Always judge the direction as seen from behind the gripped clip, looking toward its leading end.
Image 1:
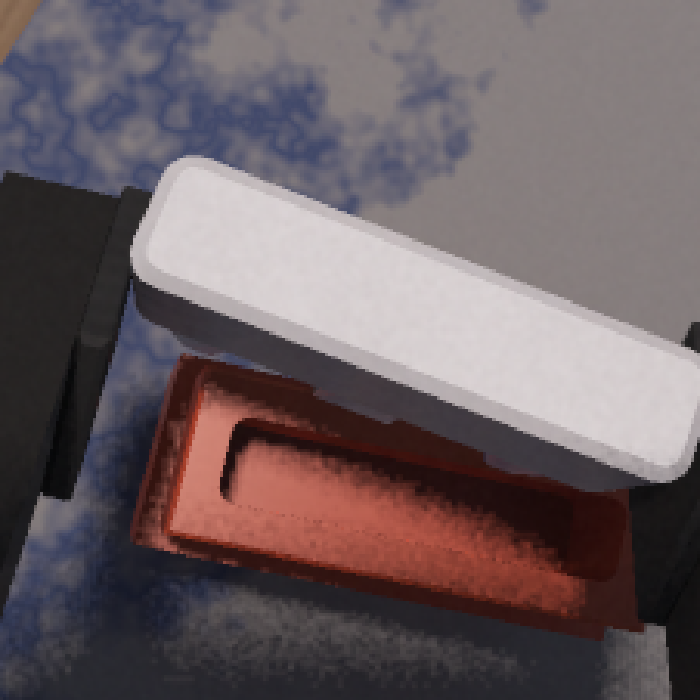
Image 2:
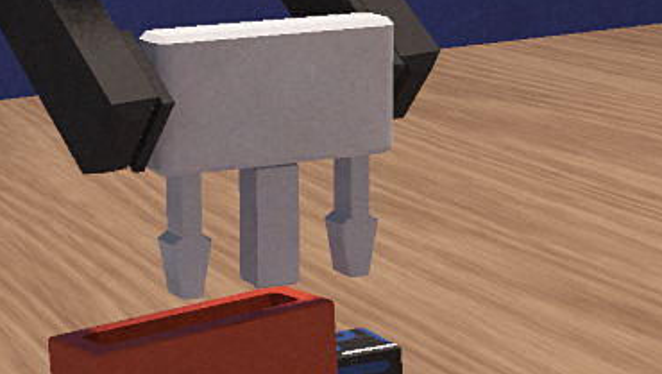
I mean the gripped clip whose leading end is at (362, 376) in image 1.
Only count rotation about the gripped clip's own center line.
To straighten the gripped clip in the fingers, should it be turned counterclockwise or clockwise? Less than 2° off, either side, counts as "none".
Counterclockwise

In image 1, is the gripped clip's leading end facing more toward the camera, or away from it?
Away

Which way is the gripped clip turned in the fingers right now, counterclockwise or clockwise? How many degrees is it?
9° clockwise
